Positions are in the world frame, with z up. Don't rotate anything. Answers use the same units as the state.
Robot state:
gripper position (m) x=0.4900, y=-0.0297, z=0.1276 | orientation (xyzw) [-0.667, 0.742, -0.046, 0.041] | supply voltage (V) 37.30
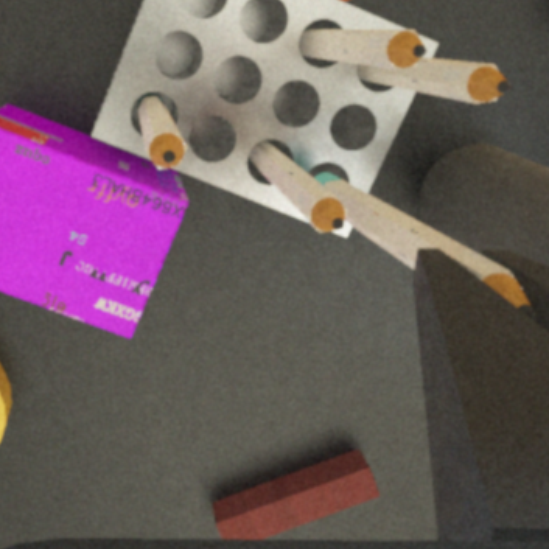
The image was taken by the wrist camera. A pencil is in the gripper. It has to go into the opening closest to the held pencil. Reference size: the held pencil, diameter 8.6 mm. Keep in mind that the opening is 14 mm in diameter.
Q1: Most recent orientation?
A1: [-0.667, 0.742, -0.046, 0.041]

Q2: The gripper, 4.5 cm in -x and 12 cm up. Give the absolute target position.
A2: x=0.4450, y=-0.0297, z=0.2476
